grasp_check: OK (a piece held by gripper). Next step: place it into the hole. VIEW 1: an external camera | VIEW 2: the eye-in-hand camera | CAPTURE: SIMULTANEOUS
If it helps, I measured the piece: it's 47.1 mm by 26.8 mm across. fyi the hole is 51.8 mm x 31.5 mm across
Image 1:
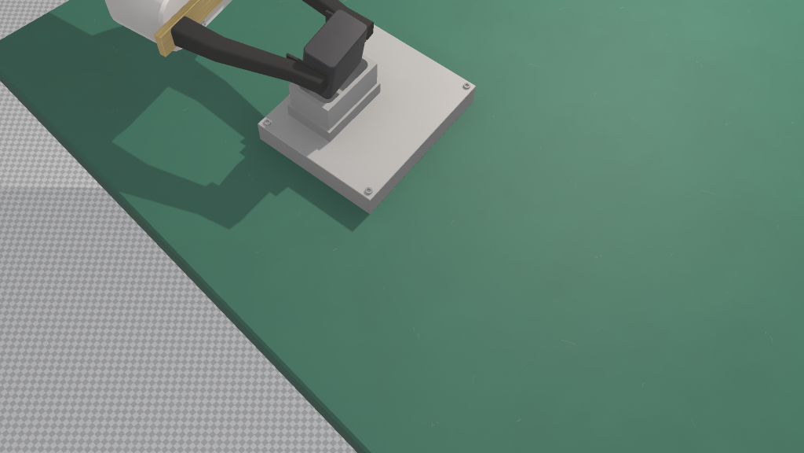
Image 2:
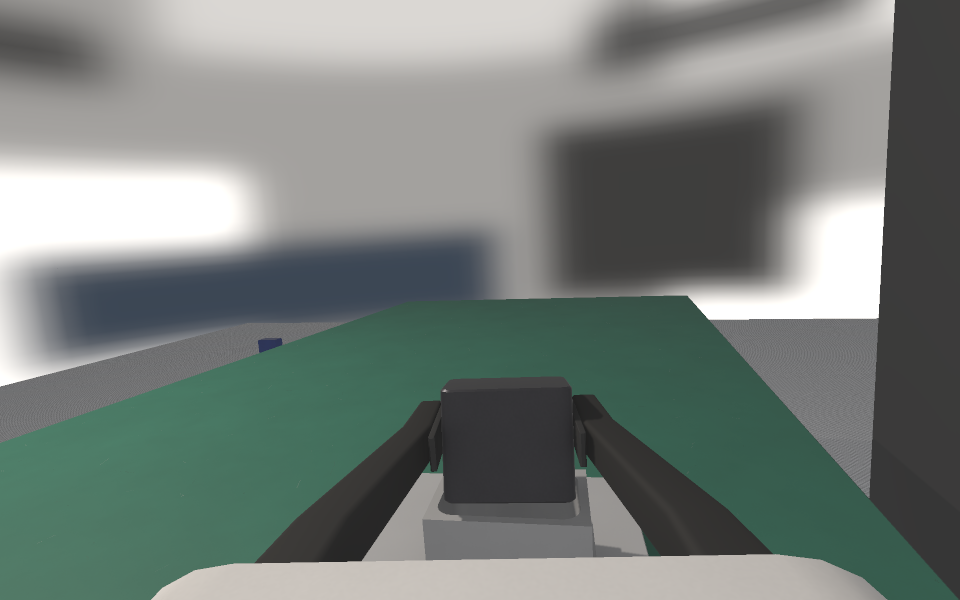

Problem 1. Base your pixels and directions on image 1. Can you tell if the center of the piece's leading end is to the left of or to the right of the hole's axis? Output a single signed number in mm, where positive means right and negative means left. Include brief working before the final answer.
Bottom at (331, 70), hole at (333, 74)
Gap along the axis ≈ 2.4 mm
Pushed straight in, it lands at (331, 73)
Its miss has a component of 1.9 px left
Scale that way ≈ 1.34 px/mm
Offset = 1.9 / 1.34 = 1.4 mm
Answer: -1.4
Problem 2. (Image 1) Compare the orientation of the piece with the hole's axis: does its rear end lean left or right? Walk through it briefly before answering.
Bottom at (331, 70)
30 mm back along its center line: (334, 46)
If it were straight, that would be at (330, 43)
The difference has a component of 4.7 px right
At about 1.4 px/mm, that's 4.7 / 1.4 = 3.4 mm
Its rear end leans asin(3.4 / 30) = 7° that way, so its bottom points left
Answer: Right
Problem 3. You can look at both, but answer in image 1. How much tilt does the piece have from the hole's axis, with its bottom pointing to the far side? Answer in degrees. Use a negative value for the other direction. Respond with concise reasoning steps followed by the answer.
If it were straight, the piece would be seen about 41° from end-on
It's seen about 35° from end-on
Its rear end leans 41 - 35 = 6° to the near side, so its bottom points to the far side
Answer: +6
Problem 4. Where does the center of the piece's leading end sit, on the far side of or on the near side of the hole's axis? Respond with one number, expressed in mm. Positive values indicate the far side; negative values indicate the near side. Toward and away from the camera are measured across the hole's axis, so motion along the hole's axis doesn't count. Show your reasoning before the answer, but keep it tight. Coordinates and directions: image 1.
Image 1: bottom at (331, 70), hole at (333, 74)
Image 2: bottom at (509, 489), hole at (510, 492)
Let g be the gap along the axis, d the offset away from image 1's camera, and s the offset to the right in image 1
s ≈ -1.4 mm
In image 1 it looks 2.4 mm out along the axis: 0.65 g + 0.76 d = 2.4
In image 2 it looks 1.2 mm out along the axis: 0.86 g - 0.28 d + 0.42 s = 1.2
Solving: g = 2.4 mm, d = 1.1 mm
Answer: +1.1
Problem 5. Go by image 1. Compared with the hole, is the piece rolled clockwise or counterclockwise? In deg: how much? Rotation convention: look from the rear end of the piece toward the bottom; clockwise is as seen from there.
Counterclockwise, 6°
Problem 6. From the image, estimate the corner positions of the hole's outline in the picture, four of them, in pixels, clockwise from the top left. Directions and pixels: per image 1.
(294, 84), (339, 43), (371, 63), (327, 106)
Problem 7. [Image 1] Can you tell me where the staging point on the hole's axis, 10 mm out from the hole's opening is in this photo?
(333, 65)
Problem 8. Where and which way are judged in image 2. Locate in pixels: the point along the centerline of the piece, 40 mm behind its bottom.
(505, 382)
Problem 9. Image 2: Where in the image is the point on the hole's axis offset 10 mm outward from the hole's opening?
(508, 467)
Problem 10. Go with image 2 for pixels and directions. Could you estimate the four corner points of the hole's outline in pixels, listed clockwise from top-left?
(453, 470), (577, 473), (581, 520), (433, 514)
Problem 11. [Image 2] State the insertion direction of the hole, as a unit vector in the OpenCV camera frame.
[0.06, 0.99, 0.14]
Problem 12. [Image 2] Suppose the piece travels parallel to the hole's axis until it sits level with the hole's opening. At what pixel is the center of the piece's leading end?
(509, 495)
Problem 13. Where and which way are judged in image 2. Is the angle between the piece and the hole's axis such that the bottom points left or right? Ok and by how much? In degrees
Left, 1°
